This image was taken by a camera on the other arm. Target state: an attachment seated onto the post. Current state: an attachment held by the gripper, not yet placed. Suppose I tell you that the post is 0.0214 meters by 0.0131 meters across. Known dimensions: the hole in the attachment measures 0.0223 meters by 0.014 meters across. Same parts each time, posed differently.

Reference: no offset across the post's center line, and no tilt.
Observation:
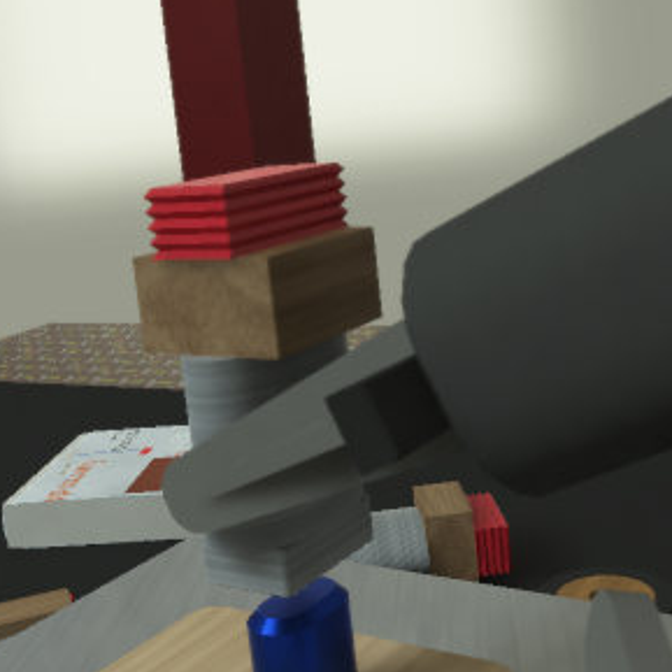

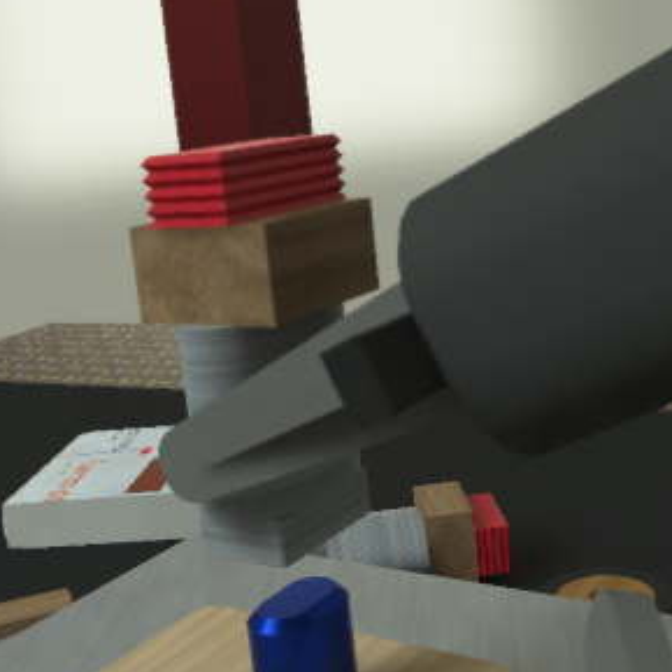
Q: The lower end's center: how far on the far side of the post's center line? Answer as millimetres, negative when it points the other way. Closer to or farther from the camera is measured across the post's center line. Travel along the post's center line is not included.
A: 0.3
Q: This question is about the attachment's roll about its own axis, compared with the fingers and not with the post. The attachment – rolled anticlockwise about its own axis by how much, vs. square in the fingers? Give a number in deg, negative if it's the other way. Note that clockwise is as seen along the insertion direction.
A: 0.0
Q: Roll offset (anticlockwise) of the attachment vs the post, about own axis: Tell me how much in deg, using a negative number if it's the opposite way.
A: 0.0
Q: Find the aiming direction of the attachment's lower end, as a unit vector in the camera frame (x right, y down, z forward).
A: [0.10, 0.98, 0.15]

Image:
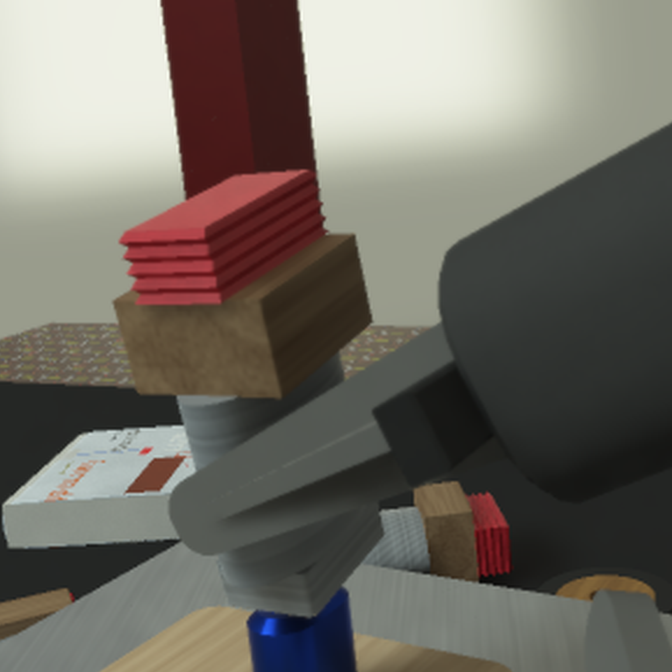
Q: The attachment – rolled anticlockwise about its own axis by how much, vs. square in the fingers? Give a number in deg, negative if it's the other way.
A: -0.1
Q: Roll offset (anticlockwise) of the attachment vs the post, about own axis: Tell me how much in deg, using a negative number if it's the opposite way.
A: 3.9
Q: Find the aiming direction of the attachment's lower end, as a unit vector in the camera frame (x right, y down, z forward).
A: [0.19, 0.94, 0.28]

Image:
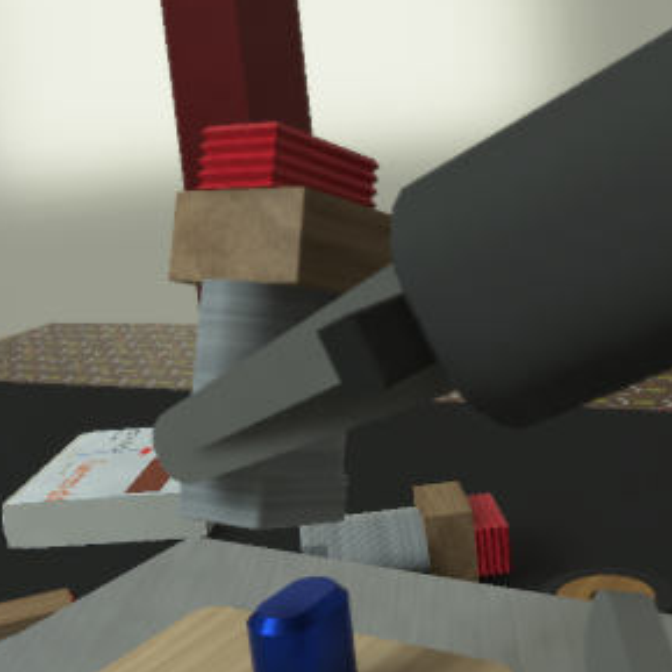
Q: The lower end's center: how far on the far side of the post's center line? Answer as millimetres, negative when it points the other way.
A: 3.7
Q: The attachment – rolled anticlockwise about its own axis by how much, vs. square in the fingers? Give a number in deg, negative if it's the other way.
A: -0.1
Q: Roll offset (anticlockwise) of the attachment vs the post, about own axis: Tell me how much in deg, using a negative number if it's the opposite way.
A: 0.4
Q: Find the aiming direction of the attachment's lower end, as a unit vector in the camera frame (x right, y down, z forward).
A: [-0.08, 0.99, -0.11]

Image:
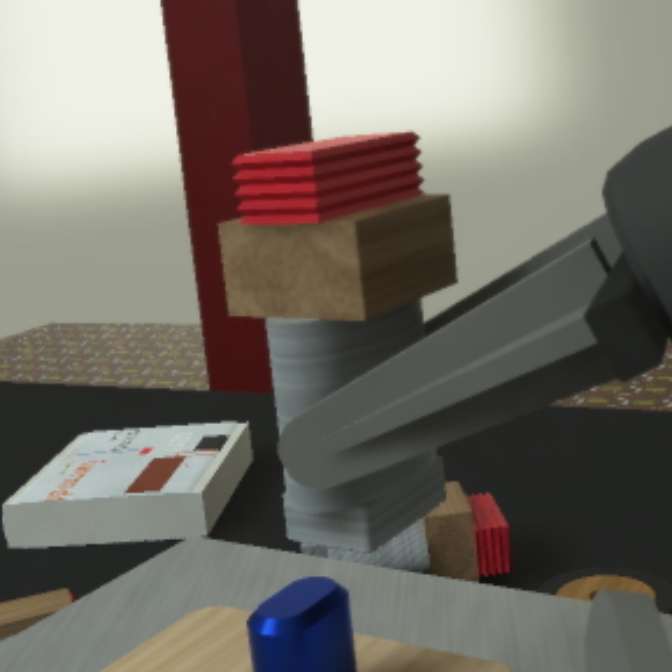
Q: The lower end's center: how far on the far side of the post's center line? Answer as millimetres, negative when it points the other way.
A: 5.6
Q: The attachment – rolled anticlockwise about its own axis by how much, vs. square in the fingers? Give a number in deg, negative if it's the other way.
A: -15.9
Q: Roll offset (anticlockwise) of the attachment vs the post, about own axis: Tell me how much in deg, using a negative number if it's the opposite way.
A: -0.8
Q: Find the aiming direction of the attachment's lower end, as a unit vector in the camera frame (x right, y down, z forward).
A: [0.10, 0.98, 0.16]

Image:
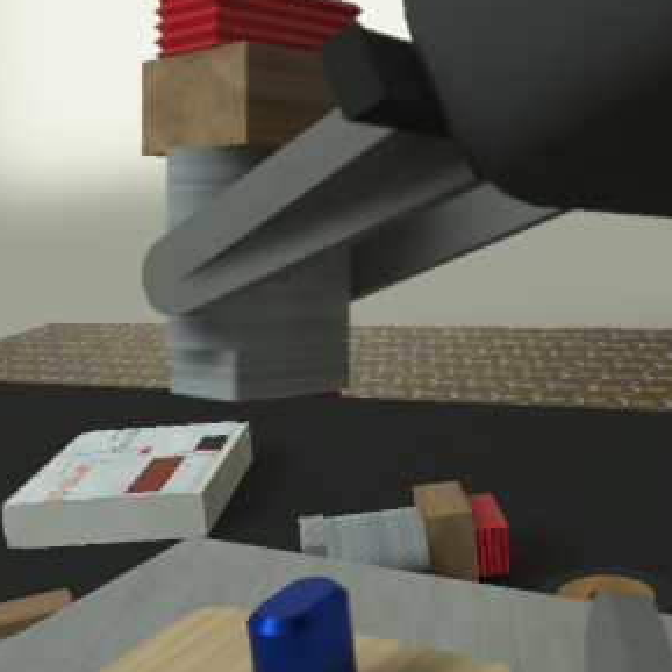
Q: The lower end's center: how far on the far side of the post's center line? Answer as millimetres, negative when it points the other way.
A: 1.5
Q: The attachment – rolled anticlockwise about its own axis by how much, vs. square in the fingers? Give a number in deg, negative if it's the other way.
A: -11.8
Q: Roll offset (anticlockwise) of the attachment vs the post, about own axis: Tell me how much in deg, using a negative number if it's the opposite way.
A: -11.8
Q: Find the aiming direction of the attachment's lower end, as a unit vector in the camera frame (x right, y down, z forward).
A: [0.00, 1.00, 0.01]

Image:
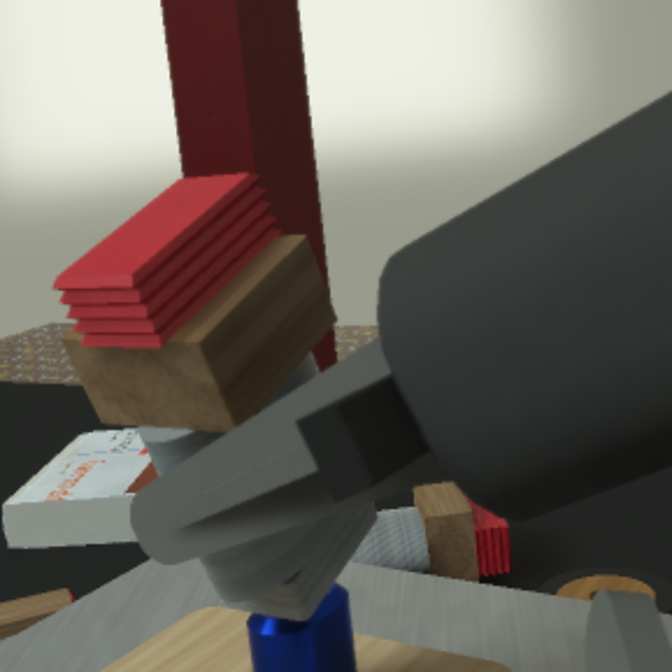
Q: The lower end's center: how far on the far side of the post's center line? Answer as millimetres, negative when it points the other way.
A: -0.3
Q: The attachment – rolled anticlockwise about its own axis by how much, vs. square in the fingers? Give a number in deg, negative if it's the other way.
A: -0.3
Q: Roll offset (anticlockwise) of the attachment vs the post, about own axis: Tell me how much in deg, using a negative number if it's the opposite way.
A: 0.0
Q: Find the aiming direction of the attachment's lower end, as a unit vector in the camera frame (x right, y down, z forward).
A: [0.30, 0.86, 0.42]

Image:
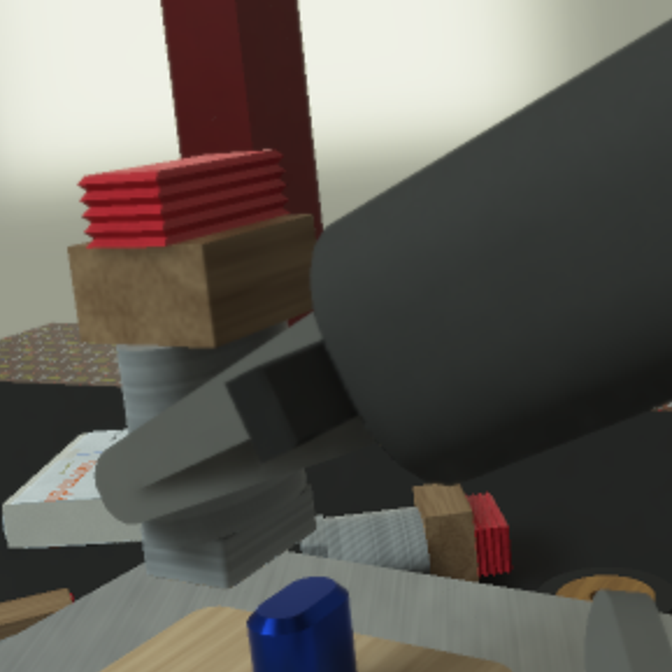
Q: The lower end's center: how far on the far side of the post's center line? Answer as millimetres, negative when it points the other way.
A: -0.5
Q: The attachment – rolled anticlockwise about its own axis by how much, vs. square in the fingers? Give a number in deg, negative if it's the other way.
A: 2.2
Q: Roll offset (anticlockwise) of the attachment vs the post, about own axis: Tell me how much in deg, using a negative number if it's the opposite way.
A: 1.6
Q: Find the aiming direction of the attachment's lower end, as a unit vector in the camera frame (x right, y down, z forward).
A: [0.10, 0.98, 0.16]
